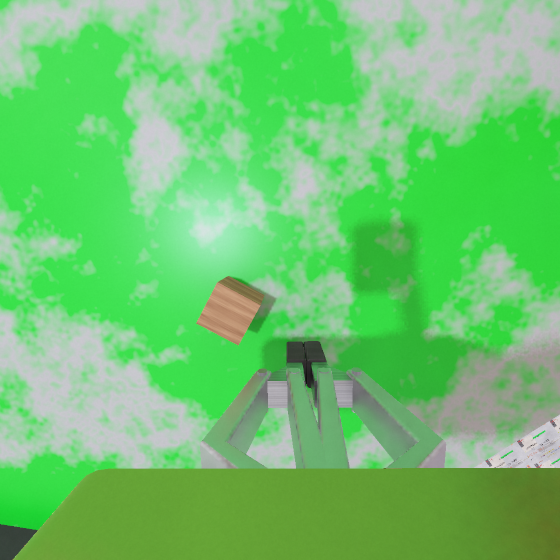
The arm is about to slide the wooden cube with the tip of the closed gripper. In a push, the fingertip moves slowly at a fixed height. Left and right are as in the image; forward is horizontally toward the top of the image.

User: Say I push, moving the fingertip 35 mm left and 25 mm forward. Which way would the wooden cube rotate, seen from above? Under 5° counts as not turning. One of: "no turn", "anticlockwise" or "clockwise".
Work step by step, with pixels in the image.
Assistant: The push goes from [303, 353] to [247, 315].
In the image, it goes mostly left.
The center of mass is at [233, 308].
The push's line passes through the center of mass.
Pushing left, through the center of mass, slides it with almost no turn.
Answer: no turn

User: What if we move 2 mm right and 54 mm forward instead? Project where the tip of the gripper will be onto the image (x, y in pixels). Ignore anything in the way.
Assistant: [307, 268]
